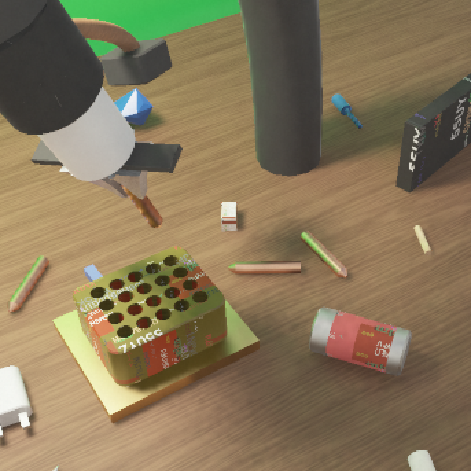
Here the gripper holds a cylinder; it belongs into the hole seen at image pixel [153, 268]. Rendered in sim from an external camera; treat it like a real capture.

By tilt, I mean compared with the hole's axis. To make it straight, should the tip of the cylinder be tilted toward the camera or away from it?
The tip should be tilted 8.6° toward the camera.

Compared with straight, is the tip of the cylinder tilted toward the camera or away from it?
The tip is tilted 8.6° away from the camera.

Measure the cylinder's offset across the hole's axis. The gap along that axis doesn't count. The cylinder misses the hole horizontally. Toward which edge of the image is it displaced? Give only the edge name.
right

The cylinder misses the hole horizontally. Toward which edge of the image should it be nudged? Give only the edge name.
left

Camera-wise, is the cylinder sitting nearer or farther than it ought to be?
farther

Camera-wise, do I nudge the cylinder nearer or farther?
nearer

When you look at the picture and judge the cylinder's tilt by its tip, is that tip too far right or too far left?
The tip is too far right.

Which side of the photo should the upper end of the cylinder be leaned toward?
The right.
